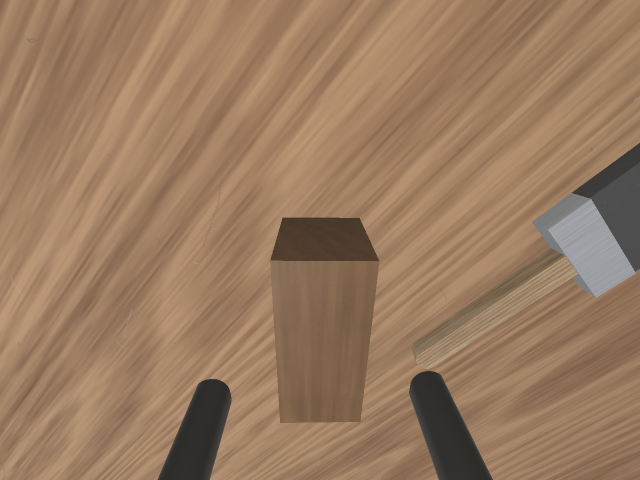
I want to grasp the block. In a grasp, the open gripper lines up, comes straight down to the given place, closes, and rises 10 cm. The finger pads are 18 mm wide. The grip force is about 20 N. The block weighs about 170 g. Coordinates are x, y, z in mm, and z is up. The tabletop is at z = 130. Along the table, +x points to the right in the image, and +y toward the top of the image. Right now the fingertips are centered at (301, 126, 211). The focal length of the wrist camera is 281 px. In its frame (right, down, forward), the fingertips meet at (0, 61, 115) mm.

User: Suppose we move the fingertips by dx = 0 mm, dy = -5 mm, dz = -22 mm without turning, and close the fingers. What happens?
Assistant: The fingers miss it, and close on air.

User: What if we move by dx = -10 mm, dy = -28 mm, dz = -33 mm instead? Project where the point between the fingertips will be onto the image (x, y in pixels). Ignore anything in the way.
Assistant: (300, 371)

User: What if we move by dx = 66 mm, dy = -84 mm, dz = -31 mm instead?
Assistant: (422, 435)

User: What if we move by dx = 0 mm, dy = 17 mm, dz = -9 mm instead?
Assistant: (320, 340)

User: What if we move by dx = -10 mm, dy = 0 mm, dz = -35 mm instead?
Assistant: (298, 329)

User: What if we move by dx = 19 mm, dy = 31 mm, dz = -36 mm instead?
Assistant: (358, 276)

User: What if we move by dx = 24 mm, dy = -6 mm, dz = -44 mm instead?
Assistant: (361, 325)

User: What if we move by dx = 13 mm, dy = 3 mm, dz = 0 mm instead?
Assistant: (353, 382)
